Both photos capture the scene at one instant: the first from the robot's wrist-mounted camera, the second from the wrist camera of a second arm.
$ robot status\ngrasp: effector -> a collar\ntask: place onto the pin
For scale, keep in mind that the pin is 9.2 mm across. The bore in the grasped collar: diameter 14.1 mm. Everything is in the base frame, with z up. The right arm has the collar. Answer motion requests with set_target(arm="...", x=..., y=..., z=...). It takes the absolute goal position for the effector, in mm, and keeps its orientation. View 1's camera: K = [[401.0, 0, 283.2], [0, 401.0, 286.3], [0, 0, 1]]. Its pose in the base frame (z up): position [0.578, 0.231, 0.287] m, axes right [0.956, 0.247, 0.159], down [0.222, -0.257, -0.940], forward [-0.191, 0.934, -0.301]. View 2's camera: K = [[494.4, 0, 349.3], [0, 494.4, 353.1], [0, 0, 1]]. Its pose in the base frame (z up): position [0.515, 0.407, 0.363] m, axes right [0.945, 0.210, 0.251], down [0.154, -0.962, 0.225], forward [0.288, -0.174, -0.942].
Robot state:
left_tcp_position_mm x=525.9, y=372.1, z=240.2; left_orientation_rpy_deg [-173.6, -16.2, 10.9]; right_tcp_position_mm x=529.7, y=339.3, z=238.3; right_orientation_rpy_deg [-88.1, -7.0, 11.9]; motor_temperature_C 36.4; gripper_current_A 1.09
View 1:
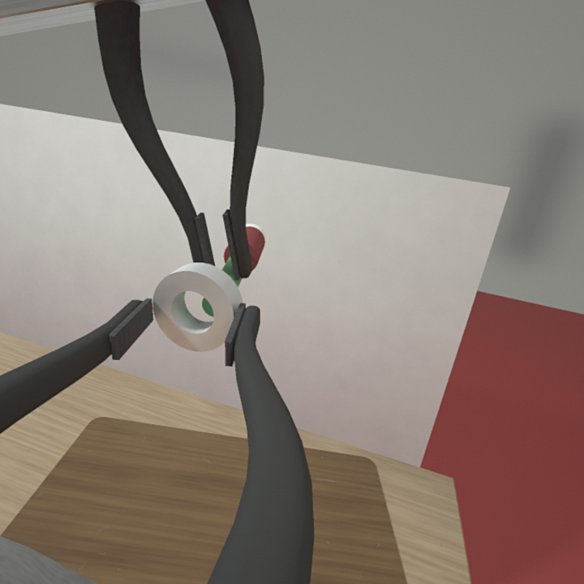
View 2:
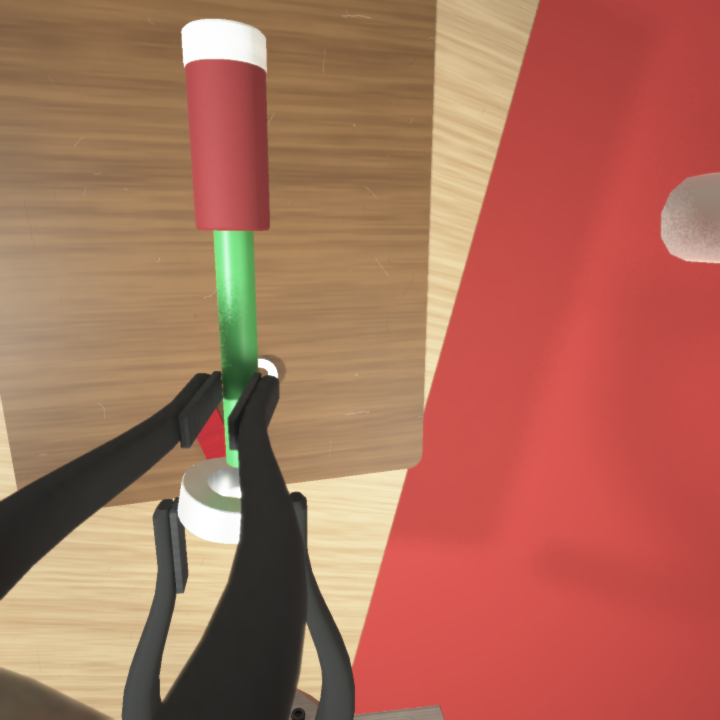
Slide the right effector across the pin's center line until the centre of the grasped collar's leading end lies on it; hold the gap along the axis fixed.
set_target(arm="right", x=532.4, y=340.0, z=235.7)

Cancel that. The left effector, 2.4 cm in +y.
set_target(arm="left", x=525.9, y=396.1, z=240.2)
